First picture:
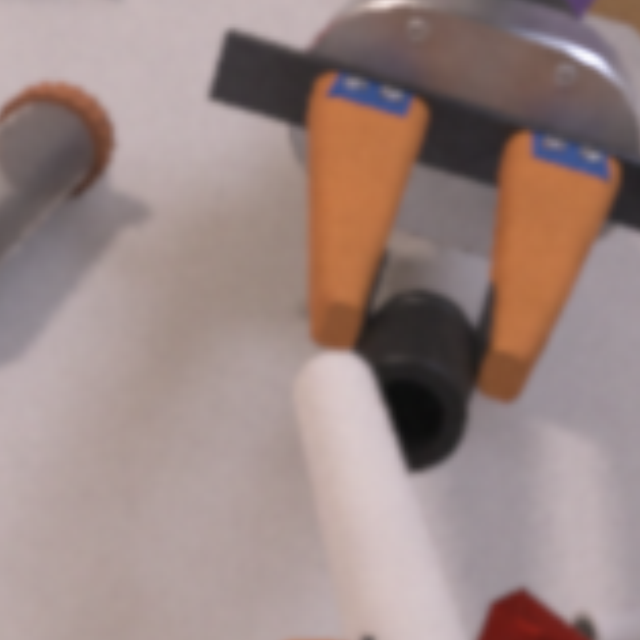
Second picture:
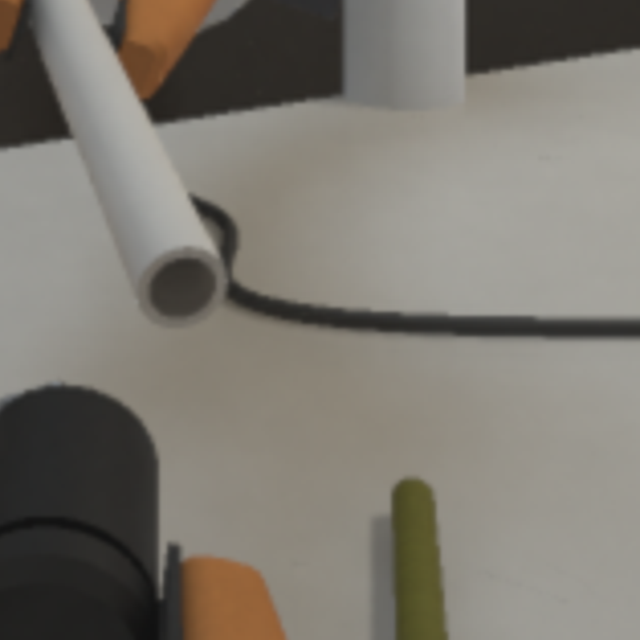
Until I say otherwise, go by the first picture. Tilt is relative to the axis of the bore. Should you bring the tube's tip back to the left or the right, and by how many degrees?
The right, 15°

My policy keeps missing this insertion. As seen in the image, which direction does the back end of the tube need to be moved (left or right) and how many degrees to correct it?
Left, 15 degrees

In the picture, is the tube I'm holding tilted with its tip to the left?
Yes

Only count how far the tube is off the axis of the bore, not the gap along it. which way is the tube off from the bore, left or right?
left

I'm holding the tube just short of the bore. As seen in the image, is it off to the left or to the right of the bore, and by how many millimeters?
To the left, 9.2 mm

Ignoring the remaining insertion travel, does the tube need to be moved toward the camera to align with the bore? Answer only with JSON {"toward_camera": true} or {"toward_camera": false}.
{"toward_camera": false}

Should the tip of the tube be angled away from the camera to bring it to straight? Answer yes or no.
no
